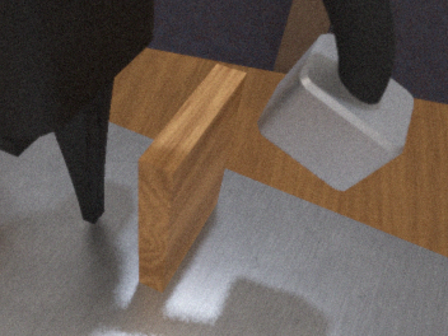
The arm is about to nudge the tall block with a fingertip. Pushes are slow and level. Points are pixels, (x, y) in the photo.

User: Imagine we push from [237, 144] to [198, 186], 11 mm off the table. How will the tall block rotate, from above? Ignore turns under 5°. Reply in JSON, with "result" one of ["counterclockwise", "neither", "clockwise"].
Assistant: {"result": "neither"}
